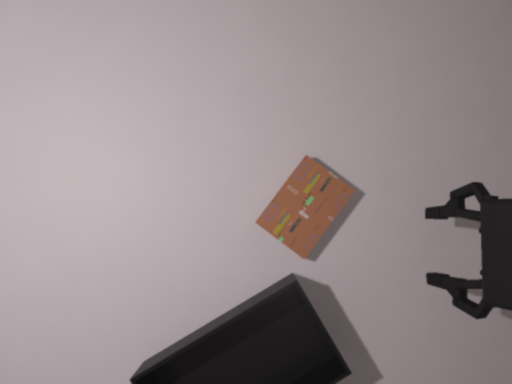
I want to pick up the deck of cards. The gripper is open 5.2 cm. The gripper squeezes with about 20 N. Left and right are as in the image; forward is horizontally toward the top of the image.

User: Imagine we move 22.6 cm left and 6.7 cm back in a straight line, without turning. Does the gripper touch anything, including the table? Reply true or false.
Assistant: true
